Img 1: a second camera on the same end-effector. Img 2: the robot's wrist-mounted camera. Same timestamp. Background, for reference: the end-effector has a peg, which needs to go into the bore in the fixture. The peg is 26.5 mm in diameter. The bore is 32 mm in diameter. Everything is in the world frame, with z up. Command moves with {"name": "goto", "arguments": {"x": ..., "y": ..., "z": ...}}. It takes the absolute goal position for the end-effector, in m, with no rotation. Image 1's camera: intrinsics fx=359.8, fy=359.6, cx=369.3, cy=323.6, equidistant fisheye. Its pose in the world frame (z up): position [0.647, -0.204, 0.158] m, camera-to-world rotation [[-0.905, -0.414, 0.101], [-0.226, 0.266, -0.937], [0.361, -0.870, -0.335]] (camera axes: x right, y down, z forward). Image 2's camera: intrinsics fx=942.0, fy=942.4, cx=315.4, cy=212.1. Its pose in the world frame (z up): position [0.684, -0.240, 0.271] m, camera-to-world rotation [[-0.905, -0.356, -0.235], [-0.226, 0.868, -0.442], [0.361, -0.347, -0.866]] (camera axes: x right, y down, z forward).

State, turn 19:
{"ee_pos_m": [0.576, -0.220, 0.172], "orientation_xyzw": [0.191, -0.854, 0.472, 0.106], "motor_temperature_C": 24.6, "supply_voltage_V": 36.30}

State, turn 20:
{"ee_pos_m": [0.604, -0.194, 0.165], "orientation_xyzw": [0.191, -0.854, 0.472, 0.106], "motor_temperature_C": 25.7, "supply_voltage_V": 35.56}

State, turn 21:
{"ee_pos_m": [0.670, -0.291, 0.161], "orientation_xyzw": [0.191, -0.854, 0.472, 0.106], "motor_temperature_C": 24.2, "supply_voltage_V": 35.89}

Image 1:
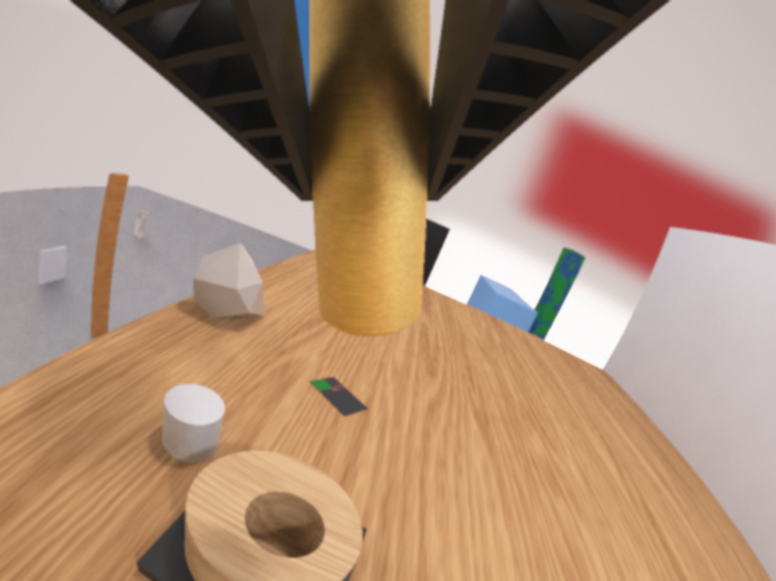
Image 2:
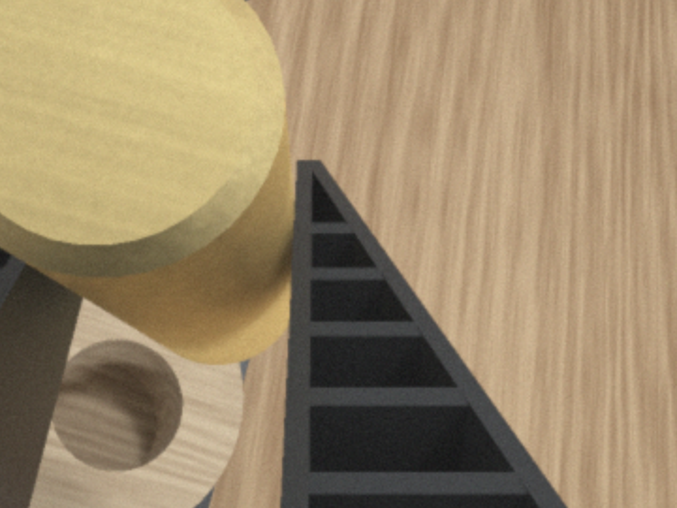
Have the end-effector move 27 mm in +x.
{"name": "goto", "arguments": {"x": 0.697, "y": -0.291, "z": 0.161}}
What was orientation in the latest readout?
[0.191, -0.854, 0.472, 0.106]
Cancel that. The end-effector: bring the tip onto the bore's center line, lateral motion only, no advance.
{"name": "goto", "arguments": {"x": 0.669, "y": -0.287, "z": 0.161}}
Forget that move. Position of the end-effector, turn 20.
[0.604, -0.194, 0.165]
